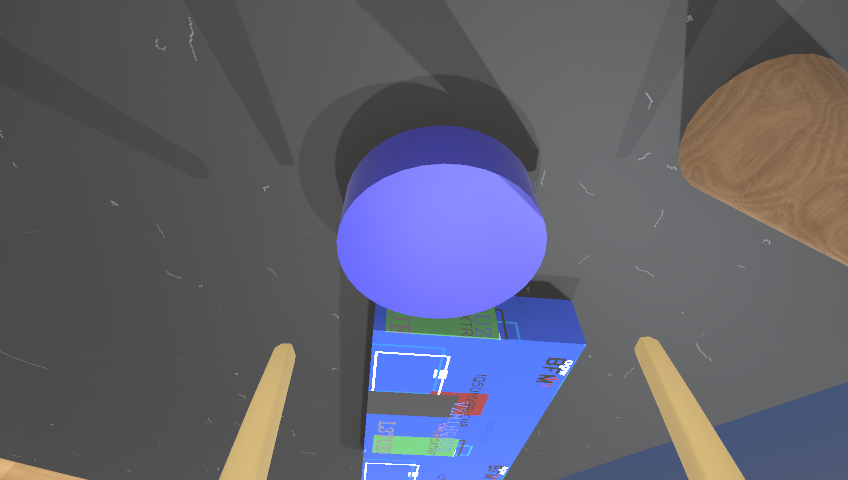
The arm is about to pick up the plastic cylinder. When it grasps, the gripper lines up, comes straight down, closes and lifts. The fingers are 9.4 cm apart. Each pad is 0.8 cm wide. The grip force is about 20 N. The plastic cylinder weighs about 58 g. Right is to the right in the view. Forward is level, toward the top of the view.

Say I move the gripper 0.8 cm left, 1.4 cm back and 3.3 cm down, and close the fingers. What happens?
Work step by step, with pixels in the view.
Open fingertips: (297, 291) and (565, 286)
Their height above the table: 1.4 cm
Way in: clear.
The fingers overlap it by 0.7 cm from their tips.
They meet a corner or a slope.
That's too steep for friction to hold.
Answer: It slips out as the fingers close.

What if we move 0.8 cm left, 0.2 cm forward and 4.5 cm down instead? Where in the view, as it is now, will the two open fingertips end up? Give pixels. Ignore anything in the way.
(295, 237) and (566, 231)

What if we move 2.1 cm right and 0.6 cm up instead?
(366, 367) and (722, 360)

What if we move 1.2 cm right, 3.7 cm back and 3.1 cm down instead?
(360, 336) and (606, 331)
